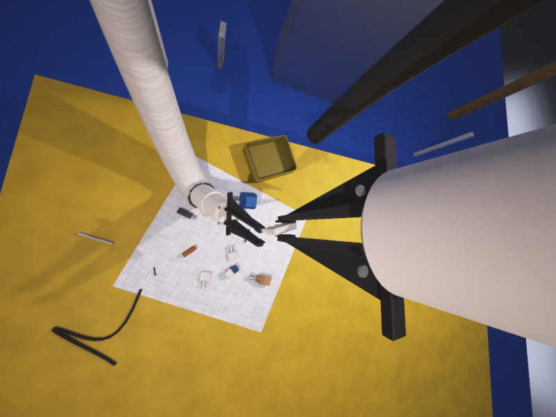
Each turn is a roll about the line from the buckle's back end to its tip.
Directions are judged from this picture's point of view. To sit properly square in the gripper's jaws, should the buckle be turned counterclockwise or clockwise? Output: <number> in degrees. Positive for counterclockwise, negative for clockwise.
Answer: -17
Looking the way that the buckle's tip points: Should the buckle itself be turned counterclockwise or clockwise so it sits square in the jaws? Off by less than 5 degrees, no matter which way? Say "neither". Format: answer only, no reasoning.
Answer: Clockwise
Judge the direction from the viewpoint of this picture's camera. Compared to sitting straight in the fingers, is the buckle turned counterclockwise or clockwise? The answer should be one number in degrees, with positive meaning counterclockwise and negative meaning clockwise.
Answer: 17
